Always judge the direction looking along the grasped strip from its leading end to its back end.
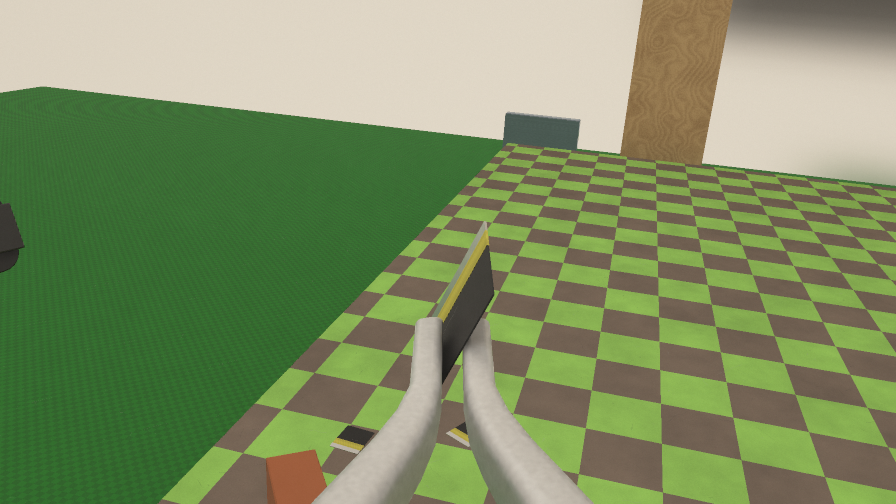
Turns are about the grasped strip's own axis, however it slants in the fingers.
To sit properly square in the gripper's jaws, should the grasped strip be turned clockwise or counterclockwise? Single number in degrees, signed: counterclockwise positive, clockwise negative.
-26
